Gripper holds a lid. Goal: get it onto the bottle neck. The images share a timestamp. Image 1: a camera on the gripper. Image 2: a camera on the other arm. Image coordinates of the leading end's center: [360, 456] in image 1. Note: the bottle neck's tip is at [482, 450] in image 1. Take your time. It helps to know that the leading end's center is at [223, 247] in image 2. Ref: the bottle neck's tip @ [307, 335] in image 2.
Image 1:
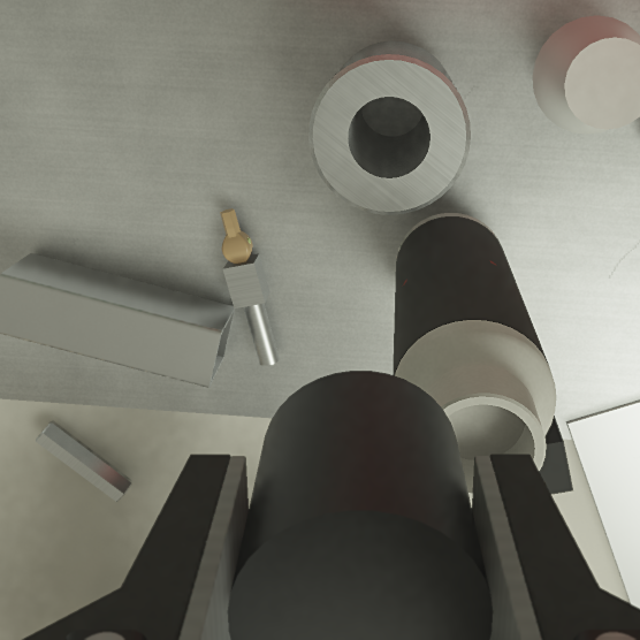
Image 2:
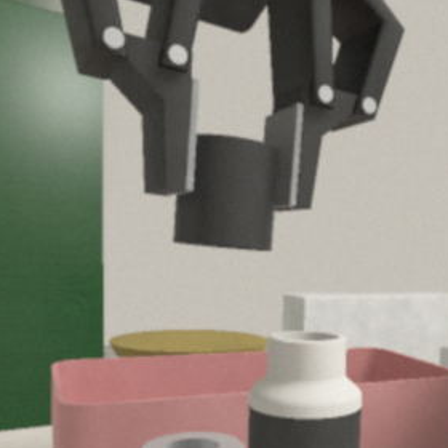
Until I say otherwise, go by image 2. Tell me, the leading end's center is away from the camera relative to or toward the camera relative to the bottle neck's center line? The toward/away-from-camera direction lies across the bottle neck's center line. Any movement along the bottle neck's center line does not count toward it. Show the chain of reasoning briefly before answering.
Image 2: leading end at [223, 247], bottle neck at [307, 335]
Image 1: leading end at [360, 456], bottle neck at [482, 450]
Let g be the gap along the axis, d the offset away from image 2's camera, and s the offset to the right in image 2
s ≈ -25.3 mm
In image 2 it looks 25.4 mm out along the axis: 0.99 g + 0.14 d + 0.01 s = 25.4
In image 1 it looks -1.4 mm out along the axis: 0.57 g - 0.67 d + 0.48 s = -1.4
Solving: g = 25.2 mm, d = 5.4 mm
=> away
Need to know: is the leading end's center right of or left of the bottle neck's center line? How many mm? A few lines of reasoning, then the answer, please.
Leading end at [223, 247], bottle neck at [307, 335]
Gap along the axis ≈ 25.1 mm
Pushed straight on, it lands at [221, 331]
Its miss has a component of 86.1 px left
Scale that way ≈ 3.41 px/mm
Offset = 86.1 / 3.41 = 25.2 mm
=> left, 25.2 mm
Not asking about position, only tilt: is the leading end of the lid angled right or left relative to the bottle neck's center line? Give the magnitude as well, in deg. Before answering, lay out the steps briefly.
Leading end at [223, 247]
20 mm back along its center line: [227, 178]
If it were straight, that would be at [224, 178]
The difference has a component of 3.5 px right
At about 3.51 px/mm, that's 3.5 / 3.51 = 1.0 mm
Its rear end leans asin(1.0 / 20) = 3° that way, so its leading end points left
=> left, 3°
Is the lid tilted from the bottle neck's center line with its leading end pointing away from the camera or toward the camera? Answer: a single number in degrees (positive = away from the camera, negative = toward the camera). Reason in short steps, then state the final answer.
If it were straight, the lid would be seen about 90° from end-on
It's seen about 91° from end-on
Its rear end leans 91 - 90 = 1° away from the camera, so its leading end points toward the camera
=> -1
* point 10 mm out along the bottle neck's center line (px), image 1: [488, 485]
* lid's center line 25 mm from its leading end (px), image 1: [360, 589]
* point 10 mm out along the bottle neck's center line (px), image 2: [308, 302]
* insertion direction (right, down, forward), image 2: [-0.04, 0.99, 0.10]
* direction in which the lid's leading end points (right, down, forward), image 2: [-0.09, 0.99, 0.07]
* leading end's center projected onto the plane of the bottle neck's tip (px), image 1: [368, 372]
